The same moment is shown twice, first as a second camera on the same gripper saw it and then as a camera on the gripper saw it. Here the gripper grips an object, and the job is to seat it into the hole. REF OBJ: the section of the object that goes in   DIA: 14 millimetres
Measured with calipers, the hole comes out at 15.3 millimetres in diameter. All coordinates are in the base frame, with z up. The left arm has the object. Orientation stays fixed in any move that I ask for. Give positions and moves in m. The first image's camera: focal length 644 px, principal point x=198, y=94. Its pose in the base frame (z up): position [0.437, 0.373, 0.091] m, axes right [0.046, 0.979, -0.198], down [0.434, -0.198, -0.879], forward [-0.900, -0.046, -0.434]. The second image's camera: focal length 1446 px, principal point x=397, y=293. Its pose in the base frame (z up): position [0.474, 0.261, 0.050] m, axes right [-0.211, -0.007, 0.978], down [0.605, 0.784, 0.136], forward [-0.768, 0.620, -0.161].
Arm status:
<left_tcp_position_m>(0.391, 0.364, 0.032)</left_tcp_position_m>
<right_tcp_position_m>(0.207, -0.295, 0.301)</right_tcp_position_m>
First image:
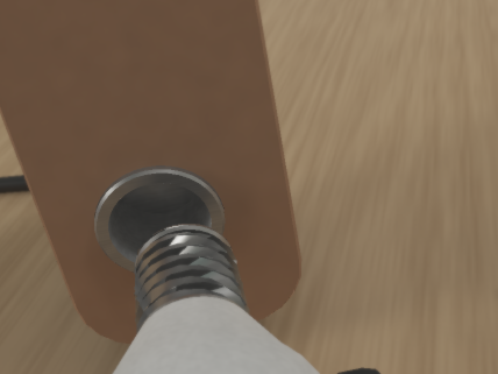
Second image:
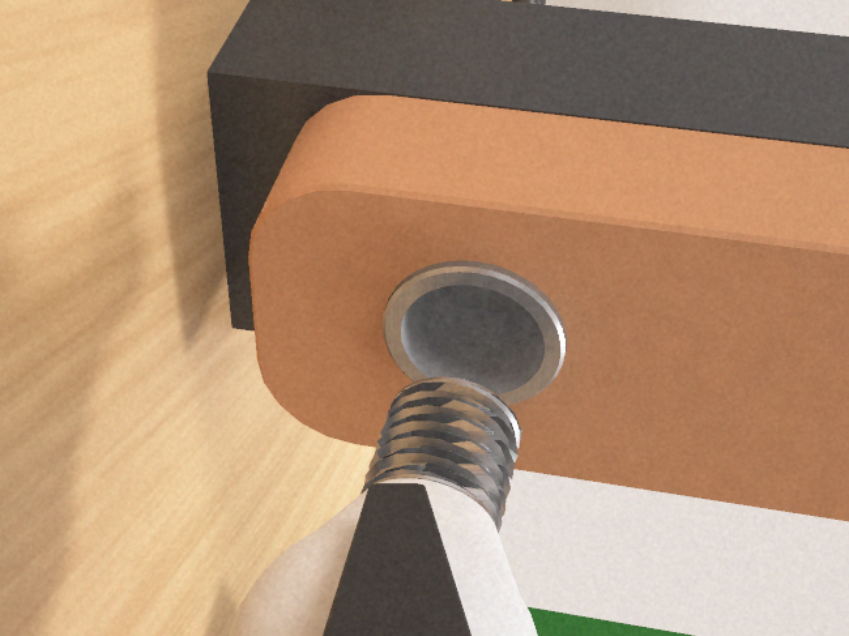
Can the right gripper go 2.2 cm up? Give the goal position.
(0.207, -0.295, 0.323)
